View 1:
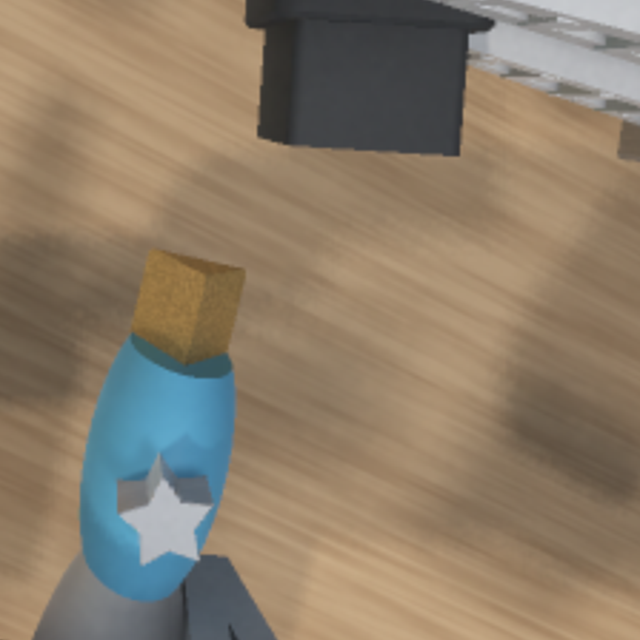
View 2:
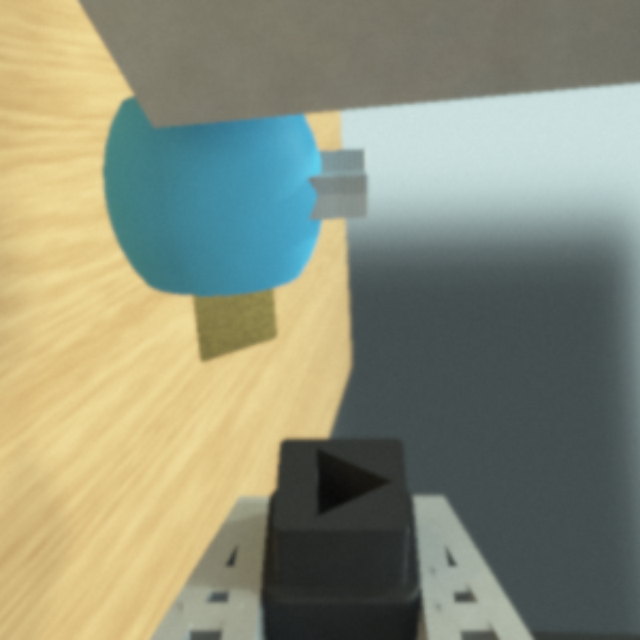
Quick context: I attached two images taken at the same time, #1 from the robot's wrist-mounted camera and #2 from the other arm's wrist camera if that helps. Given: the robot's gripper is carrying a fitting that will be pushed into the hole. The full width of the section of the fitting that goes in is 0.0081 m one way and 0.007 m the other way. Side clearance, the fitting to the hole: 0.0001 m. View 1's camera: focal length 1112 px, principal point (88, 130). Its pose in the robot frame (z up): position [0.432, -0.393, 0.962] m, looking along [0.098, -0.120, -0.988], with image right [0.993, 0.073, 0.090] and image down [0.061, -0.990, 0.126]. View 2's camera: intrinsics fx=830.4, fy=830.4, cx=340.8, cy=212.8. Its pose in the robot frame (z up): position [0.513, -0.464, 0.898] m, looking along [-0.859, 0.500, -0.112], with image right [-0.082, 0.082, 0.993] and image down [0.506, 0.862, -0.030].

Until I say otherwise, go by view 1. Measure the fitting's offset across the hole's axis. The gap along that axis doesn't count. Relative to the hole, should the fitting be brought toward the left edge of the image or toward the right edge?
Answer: It should be brought toward the right edge.
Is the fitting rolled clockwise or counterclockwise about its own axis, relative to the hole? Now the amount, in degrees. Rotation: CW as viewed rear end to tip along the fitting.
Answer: Counterclockwise, 1°
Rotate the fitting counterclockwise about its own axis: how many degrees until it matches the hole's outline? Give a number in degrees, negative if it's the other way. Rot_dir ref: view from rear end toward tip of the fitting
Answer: -1
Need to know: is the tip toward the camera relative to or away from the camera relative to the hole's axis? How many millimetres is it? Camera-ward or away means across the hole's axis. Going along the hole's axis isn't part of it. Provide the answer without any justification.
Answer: Away, 9 mm
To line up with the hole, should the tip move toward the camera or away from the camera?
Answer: Toward
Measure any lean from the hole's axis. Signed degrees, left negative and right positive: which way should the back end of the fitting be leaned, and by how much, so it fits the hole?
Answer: +9°
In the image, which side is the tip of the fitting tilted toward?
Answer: Right
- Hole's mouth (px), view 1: (350, 146)
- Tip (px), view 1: (201, 263)
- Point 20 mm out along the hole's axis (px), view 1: (329, 431)
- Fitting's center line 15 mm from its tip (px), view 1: (158, 444)
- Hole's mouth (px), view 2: (341, 481)
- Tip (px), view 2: (230, 340)
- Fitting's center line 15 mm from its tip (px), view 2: (215, 198)
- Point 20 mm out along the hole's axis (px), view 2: (341, 315)
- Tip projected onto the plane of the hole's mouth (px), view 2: (236, 418)
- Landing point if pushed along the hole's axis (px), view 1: (210, 132)
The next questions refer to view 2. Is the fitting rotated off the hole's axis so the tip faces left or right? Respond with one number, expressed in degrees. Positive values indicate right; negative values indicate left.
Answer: 1
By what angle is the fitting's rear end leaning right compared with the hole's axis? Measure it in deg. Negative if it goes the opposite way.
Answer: -1
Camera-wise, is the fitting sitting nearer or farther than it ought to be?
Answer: farther
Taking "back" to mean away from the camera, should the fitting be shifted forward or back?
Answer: forward
